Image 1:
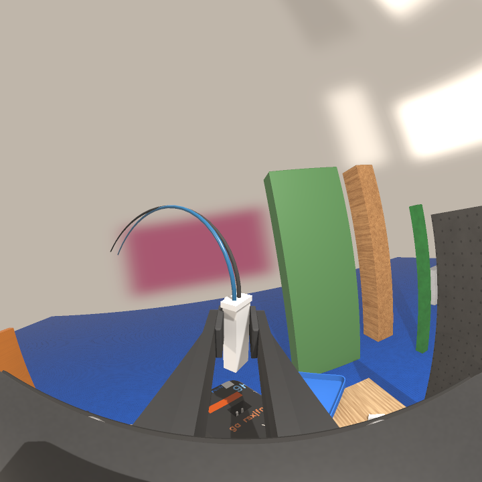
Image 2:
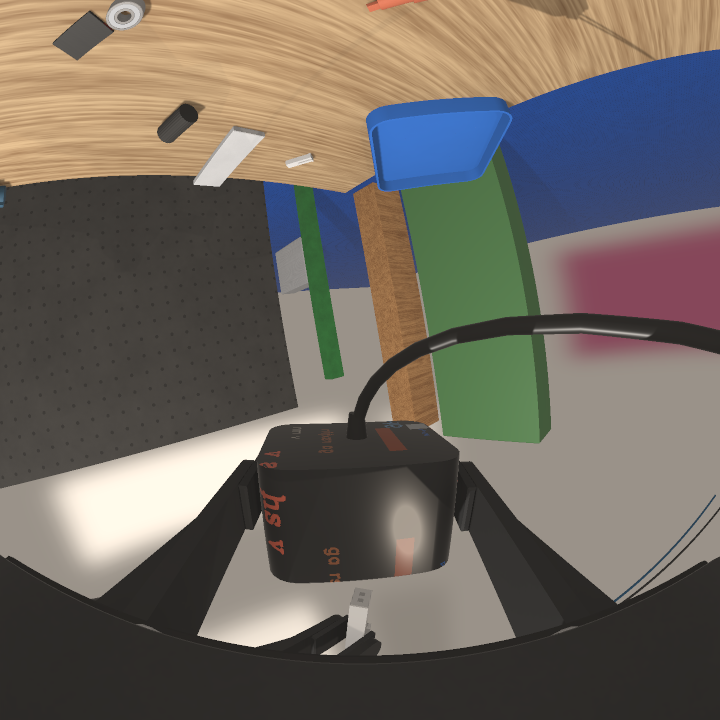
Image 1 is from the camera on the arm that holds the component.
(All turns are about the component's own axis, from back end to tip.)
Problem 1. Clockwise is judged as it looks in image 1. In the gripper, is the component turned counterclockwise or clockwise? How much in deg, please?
32° clockwise
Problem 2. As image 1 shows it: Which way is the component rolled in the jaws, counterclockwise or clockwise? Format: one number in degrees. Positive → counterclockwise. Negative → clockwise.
-32
